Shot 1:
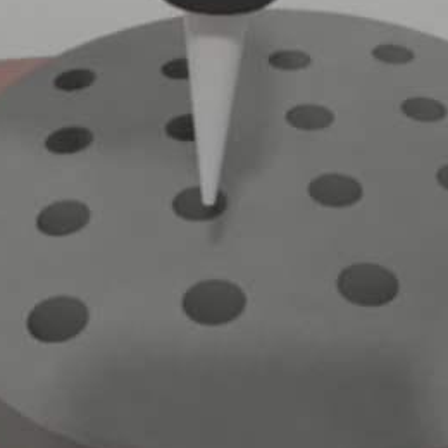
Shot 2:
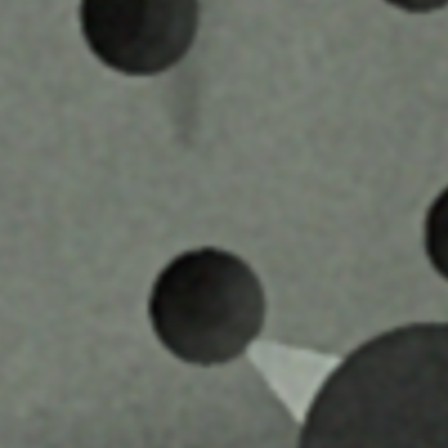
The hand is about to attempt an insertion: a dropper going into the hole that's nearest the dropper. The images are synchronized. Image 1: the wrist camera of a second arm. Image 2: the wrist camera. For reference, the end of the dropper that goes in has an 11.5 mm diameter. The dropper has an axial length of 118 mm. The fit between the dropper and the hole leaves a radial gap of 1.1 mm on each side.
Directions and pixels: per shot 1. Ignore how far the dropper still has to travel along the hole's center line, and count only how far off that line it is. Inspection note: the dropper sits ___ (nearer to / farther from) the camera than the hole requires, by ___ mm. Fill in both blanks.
Farther from, 1 mm
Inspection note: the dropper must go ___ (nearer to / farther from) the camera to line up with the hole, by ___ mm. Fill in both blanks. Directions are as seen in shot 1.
Nearer to, 1 mm
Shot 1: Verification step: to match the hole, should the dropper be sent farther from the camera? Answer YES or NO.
NO
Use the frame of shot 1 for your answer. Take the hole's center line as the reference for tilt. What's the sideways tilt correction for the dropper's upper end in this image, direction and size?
Left, 4°
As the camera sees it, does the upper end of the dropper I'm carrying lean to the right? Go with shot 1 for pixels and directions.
Yes
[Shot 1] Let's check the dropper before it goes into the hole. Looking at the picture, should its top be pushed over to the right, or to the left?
Left
